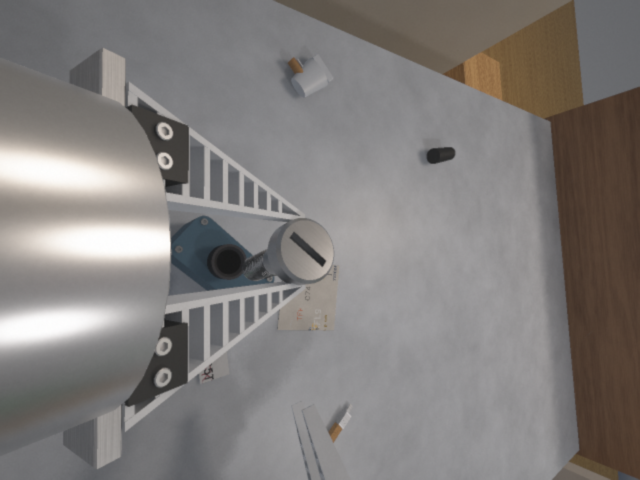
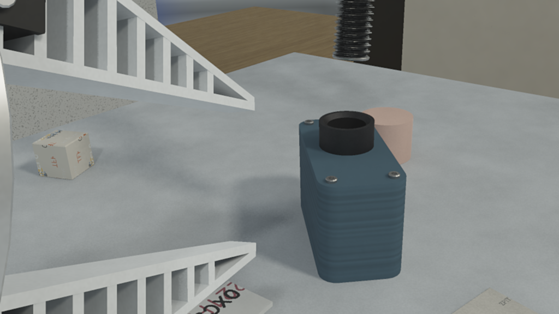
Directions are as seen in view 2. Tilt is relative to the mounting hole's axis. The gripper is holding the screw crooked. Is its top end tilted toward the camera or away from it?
away
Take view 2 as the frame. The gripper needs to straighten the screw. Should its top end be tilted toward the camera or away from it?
toward
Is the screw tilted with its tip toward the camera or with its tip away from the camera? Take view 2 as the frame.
It's tilted 7° with its tip toward the camera.
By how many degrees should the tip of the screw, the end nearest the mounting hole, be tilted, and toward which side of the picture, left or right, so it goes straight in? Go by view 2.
4° to the right
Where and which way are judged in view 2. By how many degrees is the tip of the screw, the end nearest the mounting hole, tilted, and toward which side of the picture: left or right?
4° to the left
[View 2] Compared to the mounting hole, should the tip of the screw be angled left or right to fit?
Right.
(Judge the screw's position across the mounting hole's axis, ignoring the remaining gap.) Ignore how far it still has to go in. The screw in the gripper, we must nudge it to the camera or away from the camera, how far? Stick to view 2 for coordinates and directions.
Away from the camera, 7.0 mm.
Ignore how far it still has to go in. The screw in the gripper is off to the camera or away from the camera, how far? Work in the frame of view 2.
To the camera, 7.0 mm.
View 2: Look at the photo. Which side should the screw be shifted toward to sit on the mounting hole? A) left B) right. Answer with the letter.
A
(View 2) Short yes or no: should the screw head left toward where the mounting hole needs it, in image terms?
Yes
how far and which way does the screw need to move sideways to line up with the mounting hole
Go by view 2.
1.4 mm left
